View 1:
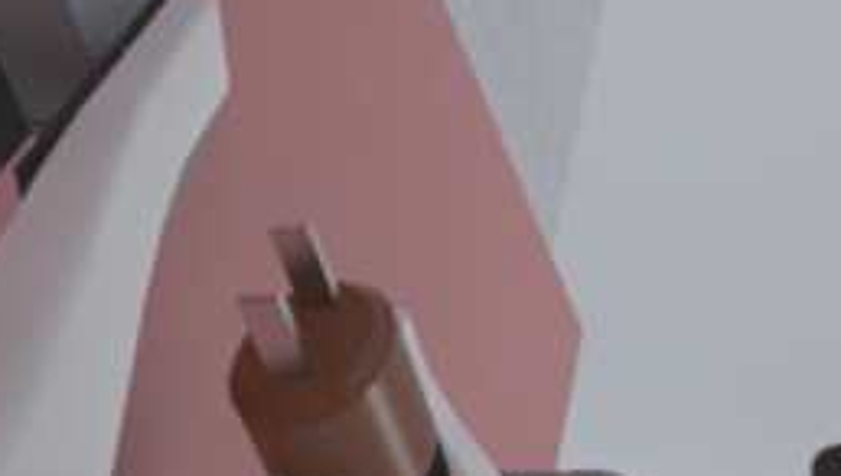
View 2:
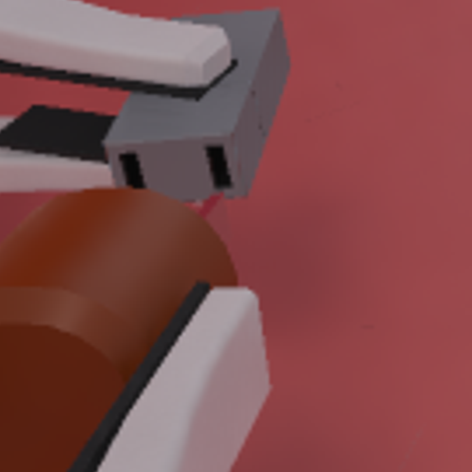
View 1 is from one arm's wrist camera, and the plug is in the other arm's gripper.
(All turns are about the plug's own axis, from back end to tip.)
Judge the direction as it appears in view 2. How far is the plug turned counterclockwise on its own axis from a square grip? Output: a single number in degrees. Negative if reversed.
3
